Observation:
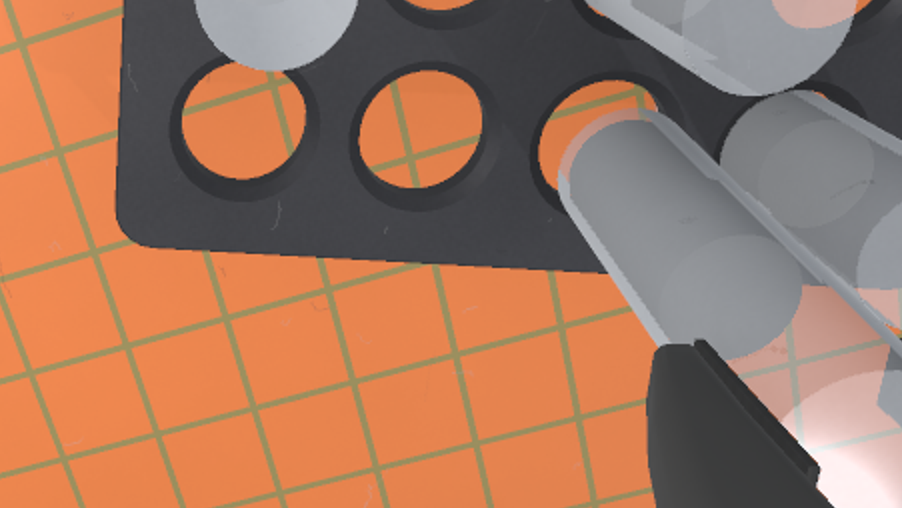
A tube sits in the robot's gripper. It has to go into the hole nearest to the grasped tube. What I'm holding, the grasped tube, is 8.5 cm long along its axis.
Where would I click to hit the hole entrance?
x=607, y=148

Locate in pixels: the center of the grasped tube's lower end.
x=621, y=169

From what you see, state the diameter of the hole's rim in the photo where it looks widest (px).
139 px

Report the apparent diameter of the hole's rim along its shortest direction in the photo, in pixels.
118 px

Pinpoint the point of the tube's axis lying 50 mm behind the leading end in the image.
x=737, y=308

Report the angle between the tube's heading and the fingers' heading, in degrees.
4 deg

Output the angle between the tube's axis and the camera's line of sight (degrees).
25 deg

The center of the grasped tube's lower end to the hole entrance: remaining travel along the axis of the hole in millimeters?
9.5 mm

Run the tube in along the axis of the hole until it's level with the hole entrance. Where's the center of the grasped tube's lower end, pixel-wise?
x=604, y=153

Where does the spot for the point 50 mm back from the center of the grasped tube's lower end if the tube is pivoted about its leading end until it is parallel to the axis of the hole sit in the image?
x=741, y=288

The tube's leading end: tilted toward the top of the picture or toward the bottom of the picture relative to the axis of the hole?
Up

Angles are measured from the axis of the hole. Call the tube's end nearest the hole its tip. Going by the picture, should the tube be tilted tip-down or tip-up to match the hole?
tip-down

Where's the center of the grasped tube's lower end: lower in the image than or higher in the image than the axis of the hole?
Lower

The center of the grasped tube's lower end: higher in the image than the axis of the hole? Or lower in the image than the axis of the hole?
Lower

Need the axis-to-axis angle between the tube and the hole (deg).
3 deg
